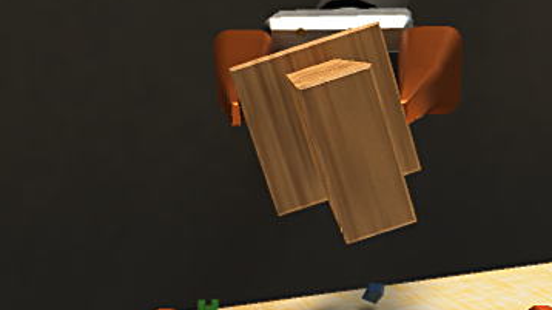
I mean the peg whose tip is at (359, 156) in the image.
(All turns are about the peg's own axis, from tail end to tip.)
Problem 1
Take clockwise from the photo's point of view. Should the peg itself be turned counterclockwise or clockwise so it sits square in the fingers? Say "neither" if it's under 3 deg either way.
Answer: Clockwise

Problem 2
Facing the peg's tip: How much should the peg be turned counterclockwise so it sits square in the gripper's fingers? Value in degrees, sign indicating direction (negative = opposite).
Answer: -16

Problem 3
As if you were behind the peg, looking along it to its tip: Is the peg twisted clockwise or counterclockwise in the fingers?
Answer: Clockwise

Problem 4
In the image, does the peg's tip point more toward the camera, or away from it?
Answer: Toward
